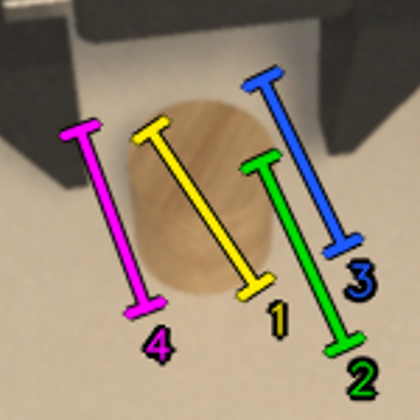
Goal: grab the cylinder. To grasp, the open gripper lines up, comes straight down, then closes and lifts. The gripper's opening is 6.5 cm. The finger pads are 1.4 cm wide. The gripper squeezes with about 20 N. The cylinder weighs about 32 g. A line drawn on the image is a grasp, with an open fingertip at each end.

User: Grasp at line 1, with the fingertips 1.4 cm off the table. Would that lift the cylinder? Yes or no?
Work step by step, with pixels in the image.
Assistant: Open fingertips: (150, 130) and (255, 287)
Way in: clear.
The fingers overlap it by 2.6 cm from their tips.
Width at the pads: 4.1 cm
Once gripped, the pads press on it head-on.
Weight: about 32 g
Center of mass: (202, 198), 0.0 cm horizontally from the middle of where it's gripped
The pads can hold that.
Answer: Yes
